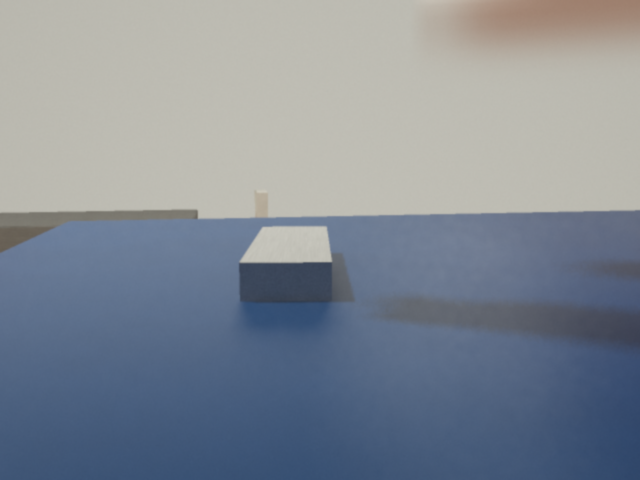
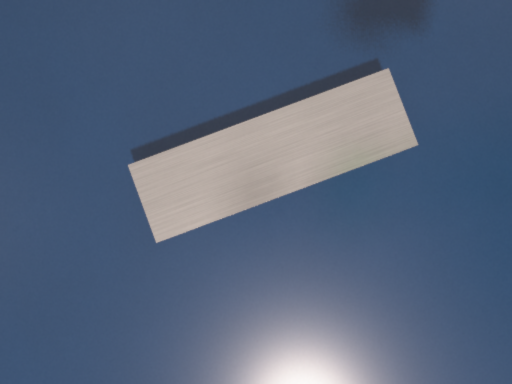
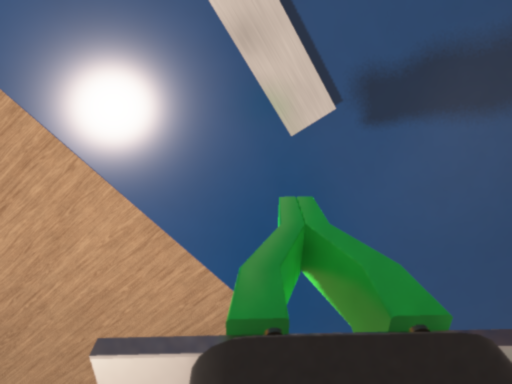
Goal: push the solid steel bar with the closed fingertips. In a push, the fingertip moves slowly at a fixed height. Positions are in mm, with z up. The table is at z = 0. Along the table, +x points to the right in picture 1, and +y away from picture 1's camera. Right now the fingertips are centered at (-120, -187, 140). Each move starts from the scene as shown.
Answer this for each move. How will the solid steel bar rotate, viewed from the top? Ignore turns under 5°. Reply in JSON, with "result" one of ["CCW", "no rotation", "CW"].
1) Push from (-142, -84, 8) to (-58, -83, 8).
{"result": "CW"}
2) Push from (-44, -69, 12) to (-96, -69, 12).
{"result": "CCW"}
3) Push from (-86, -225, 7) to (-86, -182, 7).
{"result": "no rotation"}
